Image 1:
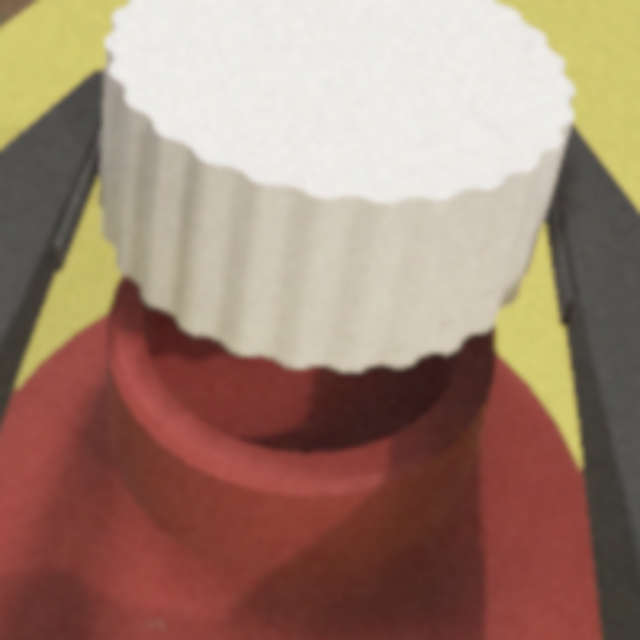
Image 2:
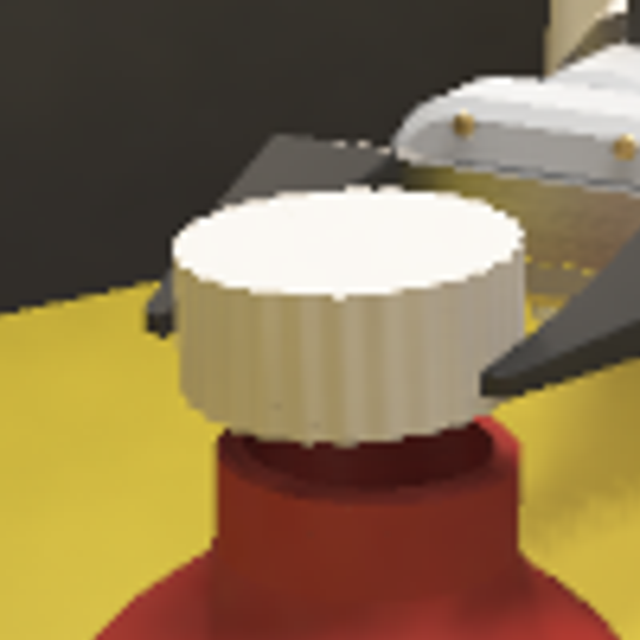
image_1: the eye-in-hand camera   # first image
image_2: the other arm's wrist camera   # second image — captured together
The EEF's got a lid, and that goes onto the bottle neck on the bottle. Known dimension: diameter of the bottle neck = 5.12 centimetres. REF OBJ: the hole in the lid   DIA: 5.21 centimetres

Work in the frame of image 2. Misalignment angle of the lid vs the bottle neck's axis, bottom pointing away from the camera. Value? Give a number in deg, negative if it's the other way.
2
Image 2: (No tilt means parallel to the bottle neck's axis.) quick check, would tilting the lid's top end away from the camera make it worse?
no
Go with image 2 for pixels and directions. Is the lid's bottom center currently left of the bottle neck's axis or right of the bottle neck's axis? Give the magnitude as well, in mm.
left, 3.0 mm
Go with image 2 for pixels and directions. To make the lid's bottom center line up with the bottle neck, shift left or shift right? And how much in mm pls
right, 3.0 mm
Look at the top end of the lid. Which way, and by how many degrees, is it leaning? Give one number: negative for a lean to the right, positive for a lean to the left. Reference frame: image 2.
+4°
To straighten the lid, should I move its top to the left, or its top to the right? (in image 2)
Top to the right
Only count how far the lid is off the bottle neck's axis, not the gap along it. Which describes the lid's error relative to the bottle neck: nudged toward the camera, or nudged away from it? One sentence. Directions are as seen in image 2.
It's nudged toward the camera.
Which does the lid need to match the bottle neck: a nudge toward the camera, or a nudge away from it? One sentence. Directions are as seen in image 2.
It needs a nudge away from the camera.
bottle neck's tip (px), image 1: (305, 313)
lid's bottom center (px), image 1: (318, 203)
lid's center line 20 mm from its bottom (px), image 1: (340, 75)
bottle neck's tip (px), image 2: (370, 440)
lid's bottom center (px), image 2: (354, 375)
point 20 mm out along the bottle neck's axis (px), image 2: (374, 326)
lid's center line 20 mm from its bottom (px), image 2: (350, 258)
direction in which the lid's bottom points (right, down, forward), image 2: [0.01, 0.96, 0.28]
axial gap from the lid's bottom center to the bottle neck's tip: 13.4 mm
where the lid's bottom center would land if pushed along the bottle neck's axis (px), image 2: (352, 452)
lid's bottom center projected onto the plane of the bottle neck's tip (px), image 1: (310, 277)
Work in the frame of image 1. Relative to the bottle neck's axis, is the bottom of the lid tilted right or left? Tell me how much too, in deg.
left, 3 degrees
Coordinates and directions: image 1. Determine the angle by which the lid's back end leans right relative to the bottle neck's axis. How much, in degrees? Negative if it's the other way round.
3
